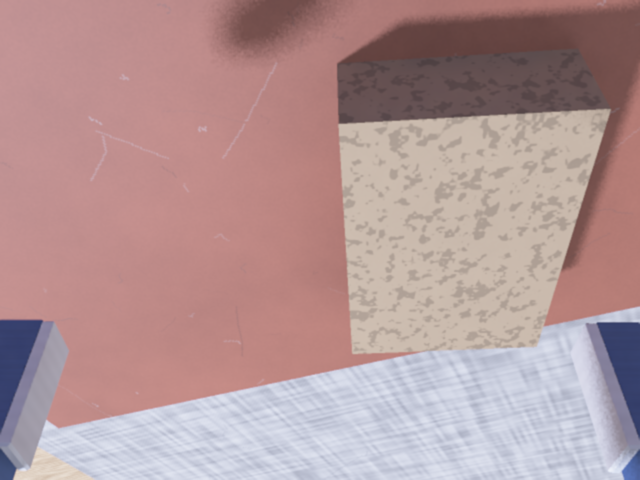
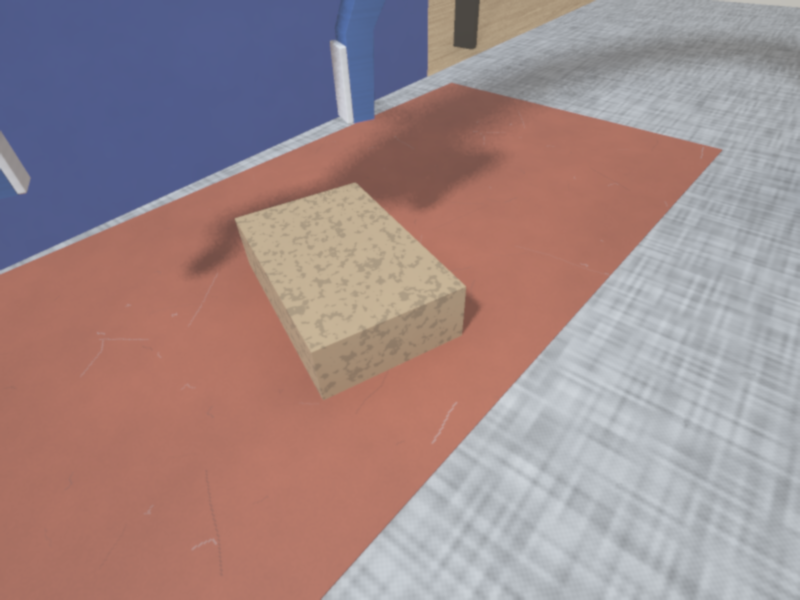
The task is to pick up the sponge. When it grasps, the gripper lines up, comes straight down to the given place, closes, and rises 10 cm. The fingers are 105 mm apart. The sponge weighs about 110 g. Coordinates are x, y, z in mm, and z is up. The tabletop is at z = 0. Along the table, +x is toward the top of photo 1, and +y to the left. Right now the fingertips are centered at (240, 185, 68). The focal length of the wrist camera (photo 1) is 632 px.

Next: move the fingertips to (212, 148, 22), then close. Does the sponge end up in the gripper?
Yes.

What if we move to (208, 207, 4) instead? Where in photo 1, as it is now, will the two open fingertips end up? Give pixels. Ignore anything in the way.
(80, 225) and (419, 227)

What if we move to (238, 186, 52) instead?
(82, 282) and (550, 284)

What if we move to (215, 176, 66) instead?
(136, 392) and (583, 394)

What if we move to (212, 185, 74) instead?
(90, 431) and (549, 433)
